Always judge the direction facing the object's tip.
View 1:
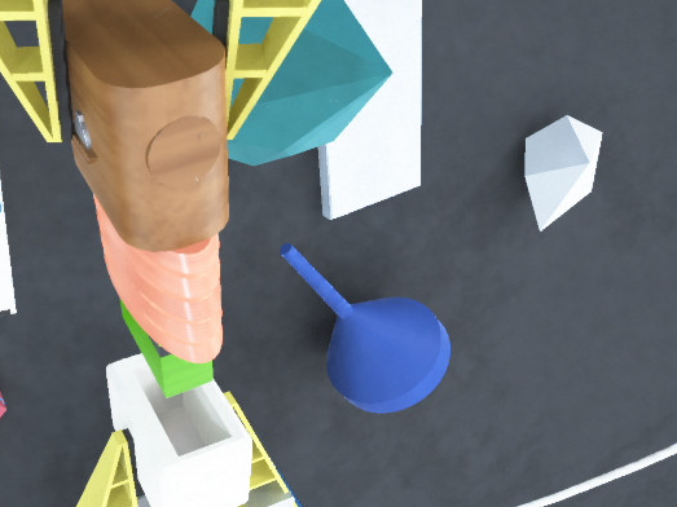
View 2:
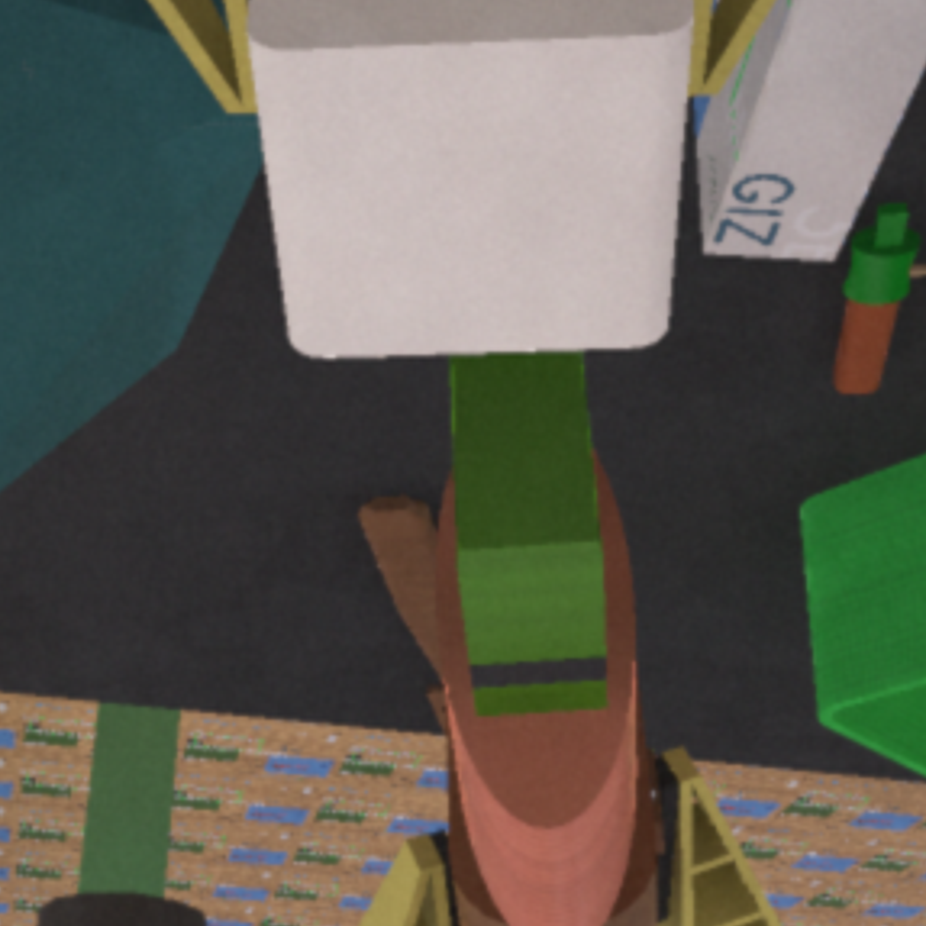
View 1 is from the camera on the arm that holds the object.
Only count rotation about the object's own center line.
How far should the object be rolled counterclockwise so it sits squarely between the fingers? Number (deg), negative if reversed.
20.6
